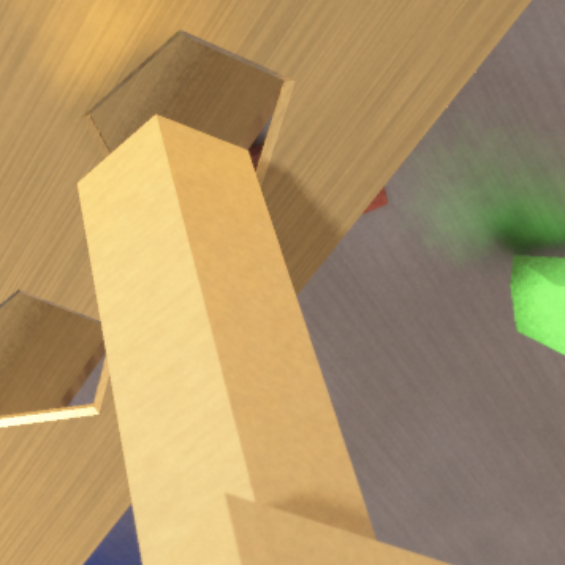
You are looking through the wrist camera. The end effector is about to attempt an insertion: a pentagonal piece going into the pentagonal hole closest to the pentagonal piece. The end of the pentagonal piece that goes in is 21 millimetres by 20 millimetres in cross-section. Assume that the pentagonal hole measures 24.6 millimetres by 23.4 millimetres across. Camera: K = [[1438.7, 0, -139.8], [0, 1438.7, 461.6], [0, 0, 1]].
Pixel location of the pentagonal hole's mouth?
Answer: (189, 129)

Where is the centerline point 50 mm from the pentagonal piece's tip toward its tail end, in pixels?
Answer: (231, 463)

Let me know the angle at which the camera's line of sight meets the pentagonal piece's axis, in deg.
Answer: 35°

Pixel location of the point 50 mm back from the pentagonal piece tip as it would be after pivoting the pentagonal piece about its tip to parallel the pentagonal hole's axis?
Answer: (204, 453)

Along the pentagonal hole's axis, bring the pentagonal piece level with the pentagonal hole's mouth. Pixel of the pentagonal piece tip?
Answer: (157, 148)

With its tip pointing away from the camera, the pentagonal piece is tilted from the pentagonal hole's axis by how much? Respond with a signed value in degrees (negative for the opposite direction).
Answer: -2

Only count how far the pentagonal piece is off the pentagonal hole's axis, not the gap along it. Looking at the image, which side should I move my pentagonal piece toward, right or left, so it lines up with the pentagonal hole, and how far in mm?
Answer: Right, 4.4 mm

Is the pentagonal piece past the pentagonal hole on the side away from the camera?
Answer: Yes

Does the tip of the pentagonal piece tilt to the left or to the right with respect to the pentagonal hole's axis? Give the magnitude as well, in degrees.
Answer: left, 3°

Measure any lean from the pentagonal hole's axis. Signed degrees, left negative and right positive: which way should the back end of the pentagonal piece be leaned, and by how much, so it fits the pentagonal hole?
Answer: -3°

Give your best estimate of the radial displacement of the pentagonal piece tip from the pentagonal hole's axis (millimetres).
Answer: 4.7 mm
